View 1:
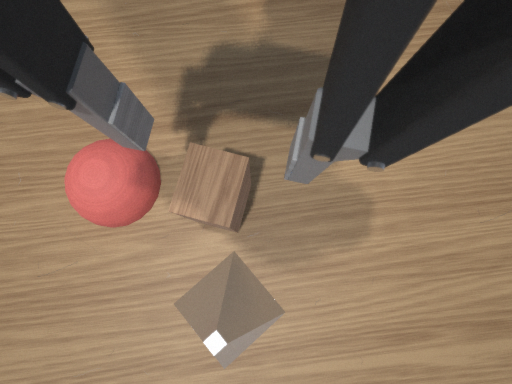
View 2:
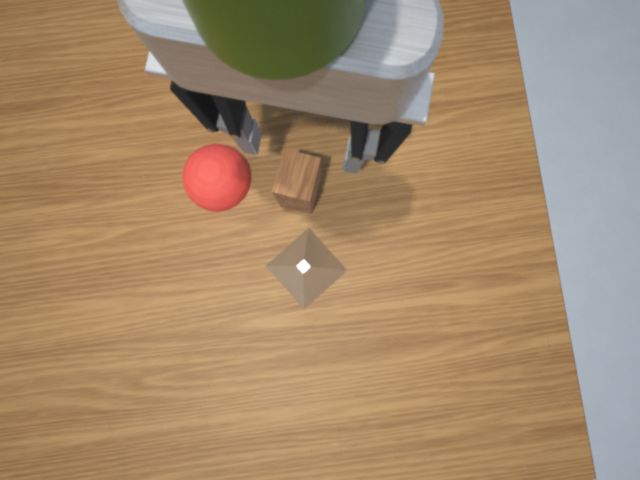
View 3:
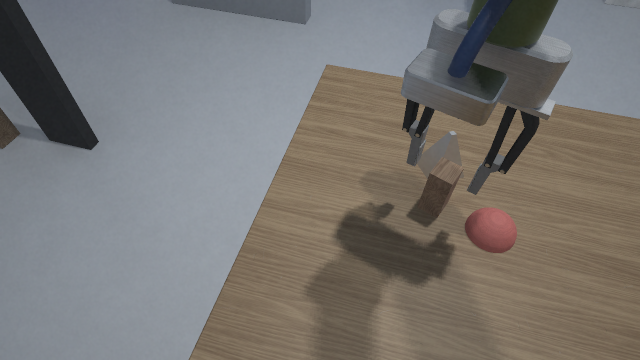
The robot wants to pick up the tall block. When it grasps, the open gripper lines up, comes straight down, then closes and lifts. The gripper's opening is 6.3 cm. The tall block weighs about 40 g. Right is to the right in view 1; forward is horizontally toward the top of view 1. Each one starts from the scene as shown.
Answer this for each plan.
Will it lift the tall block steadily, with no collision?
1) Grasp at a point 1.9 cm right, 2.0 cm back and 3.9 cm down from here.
No.
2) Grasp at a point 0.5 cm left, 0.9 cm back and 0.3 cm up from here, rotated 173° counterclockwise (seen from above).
No.
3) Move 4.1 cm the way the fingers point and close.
Yes.
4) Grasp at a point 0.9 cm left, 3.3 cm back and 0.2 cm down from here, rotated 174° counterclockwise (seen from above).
No.
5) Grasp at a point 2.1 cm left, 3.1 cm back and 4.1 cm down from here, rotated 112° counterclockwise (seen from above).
No.
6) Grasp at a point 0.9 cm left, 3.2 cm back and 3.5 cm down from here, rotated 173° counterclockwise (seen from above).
Yes.
